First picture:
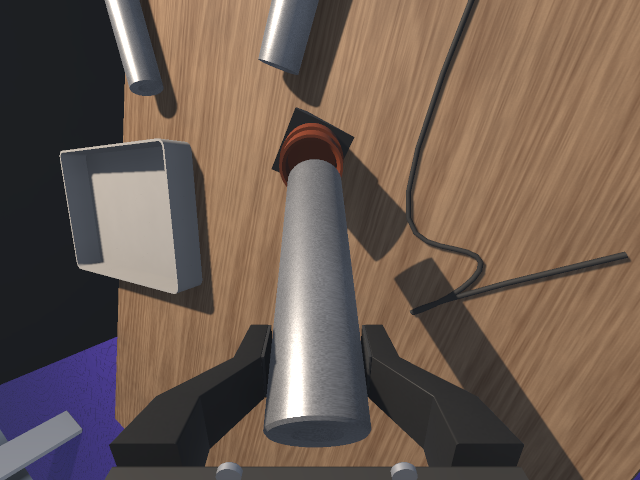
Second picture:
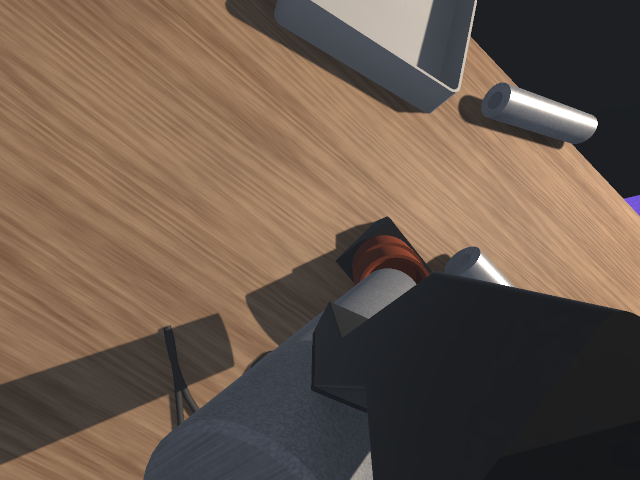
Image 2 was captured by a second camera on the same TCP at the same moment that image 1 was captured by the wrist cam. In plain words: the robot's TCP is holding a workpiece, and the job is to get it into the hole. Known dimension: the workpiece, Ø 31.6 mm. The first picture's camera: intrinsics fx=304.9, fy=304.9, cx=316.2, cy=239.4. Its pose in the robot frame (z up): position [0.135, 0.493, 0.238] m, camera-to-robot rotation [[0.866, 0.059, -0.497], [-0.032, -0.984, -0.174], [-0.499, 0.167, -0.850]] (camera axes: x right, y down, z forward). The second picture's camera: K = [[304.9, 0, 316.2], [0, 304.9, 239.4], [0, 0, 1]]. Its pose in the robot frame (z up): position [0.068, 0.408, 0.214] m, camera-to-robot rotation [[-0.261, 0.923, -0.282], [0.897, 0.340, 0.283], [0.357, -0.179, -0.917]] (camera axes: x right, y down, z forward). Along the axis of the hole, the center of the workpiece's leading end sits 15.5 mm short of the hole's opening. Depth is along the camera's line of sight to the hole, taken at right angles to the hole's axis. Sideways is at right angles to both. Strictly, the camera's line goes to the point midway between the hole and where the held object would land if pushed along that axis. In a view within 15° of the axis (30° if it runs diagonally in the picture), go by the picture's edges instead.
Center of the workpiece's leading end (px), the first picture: [314, 183]
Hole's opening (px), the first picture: [311, 167]
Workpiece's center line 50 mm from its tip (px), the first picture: [315, 243]
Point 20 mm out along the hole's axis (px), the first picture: [310, 176]
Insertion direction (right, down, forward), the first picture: [0.00, -0.44, 0.90]
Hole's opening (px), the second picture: [395, 289]
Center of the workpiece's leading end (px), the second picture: [388, 299]
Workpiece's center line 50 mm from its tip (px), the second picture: [369, 332]
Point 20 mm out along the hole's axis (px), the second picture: [402, 304]
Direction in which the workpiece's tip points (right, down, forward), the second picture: [0.36, -0.05, 0.93]
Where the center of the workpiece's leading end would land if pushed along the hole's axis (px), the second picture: [384, 288]
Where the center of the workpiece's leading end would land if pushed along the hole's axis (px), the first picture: [314, 176]
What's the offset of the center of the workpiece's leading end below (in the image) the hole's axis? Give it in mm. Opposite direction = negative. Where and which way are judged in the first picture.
+5.4
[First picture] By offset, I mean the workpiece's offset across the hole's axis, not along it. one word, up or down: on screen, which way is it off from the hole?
down
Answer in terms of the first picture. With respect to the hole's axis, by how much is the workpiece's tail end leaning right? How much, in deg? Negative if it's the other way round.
+1
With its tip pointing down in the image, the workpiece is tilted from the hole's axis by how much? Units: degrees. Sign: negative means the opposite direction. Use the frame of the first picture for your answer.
-18
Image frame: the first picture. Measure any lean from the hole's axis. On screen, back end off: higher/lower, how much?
Lower, 18°
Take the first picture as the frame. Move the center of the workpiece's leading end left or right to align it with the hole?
Left
